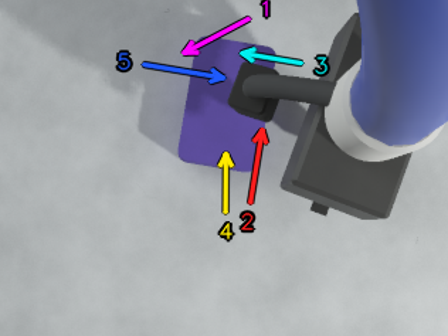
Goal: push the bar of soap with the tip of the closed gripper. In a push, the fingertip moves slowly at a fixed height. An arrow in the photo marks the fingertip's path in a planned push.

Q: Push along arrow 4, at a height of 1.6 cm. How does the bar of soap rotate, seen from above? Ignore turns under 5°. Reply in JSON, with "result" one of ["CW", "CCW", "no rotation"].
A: {"result": "no rotation"}
